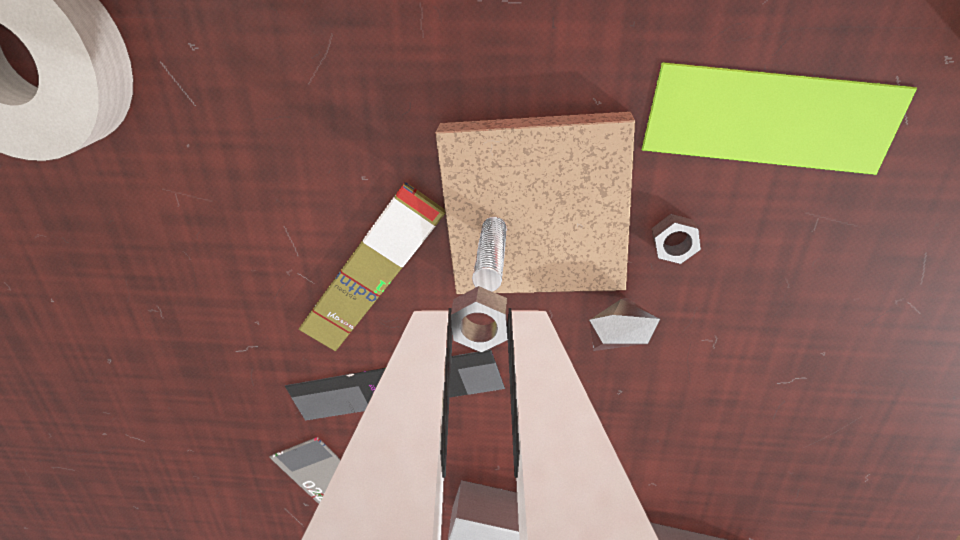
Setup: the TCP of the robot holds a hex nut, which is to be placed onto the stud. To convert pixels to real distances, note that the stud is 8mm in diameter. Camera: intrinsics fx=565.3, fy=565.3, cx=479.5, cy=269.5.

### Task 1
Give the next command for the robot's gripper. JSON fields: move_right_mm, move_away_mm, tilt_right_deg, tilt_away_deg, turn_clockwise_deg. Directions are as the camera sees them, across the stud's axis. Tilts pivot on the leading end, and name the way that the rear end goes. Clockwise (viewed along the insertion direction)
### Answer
{"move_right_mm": 0.2, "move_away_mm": 0.0, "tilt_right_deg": 0, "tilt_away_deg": -1, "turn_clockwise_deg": 0}
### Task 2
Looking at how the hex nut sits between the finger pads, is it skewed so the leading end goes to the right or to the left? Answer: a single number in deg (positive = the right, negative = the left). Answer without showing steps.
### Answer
+5
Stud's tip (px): [486, 280]
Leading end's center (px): [481, 310]
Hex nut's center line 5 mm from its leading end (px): [479, 323]
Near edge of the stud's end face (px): [488, 268]
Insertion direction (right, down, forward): [0.09, -0.52, 0.85]
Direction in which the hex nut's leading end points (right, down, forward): [0.09, -0.53, 0.84]
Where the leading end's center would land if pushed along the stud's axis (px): [485, 280]
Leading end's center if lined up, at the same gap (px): [482, 310]
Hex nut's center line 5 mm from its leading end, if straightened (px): [479, 322]
